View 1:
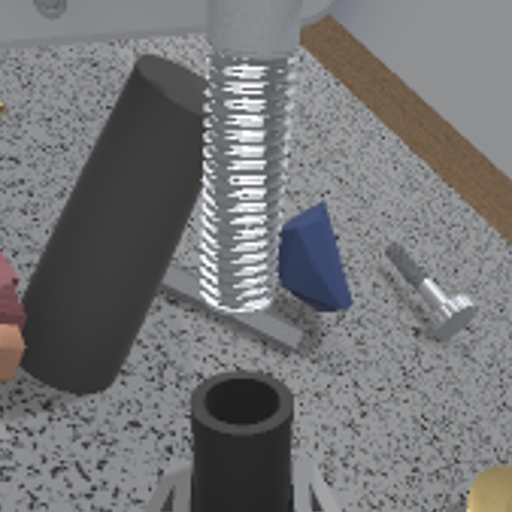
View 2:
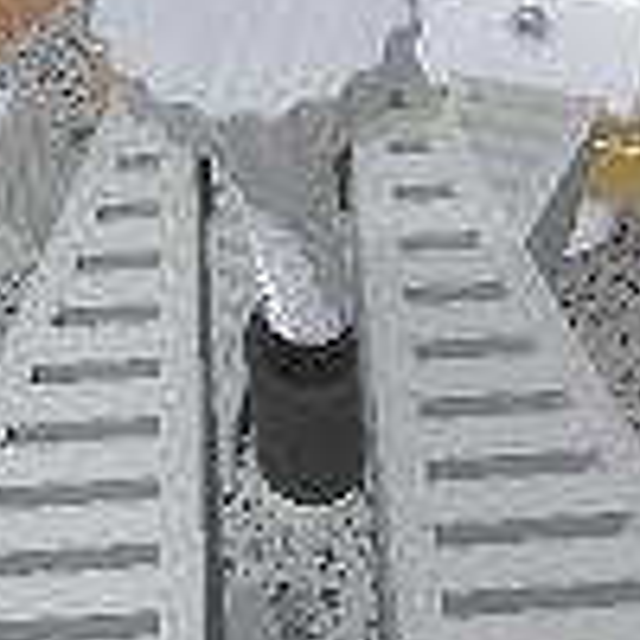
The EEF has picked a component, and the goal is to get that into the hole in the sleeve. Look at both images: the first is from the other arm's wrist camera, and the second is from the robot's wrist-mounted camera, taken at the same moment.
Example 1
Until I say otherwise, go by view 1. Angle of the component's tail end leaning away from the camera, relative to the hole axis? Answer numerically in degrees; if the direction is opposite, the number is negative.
1.3
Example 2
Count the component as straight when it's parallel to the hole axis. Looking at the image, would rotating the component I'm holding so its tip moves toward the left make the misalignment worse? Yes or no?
Yes
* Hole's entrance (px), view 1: (242, 400)
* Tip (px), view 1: (236, 299)
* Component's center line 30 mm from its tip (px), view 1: (252, 45)
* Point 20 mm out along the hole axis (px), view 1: (242, 274)
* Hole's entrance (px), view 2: (310, 341)
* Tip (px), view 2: (311, 300)
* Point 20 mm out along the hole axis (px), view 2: (308, 264)
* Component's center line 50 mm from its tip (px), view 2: (263, 37)
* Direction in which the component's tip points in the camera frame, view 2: [0.08, 0.51, 0.86]
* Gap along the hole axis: 15 mm
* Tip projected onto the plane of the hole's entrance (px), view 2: (312, 357)
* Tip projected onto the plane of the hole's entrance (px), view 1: (237, 393)
